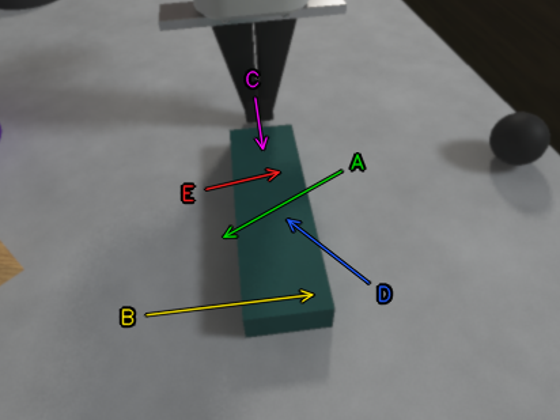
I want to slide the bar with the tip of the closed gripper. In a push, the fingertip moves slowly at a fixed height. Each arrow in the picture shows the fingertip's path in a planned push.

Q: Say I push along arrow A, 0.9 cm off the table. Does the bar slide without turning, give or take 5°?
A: No.
